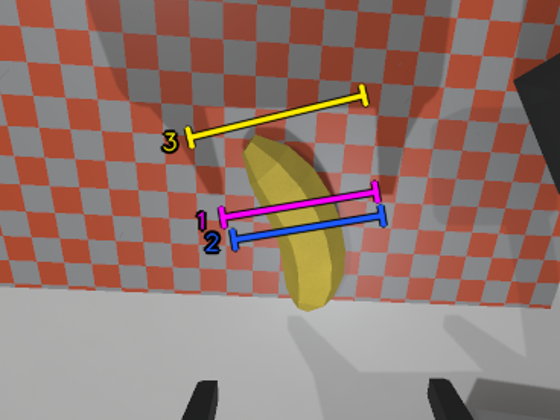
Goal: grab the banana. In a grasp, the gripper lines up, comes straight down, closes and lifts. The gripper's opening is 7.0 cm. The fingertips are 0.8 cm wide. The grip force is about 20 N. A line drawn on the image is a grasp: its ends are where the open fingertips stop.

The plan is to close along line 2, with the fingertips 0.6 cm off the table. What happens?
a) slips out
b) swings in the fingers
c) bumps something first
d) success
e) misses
d
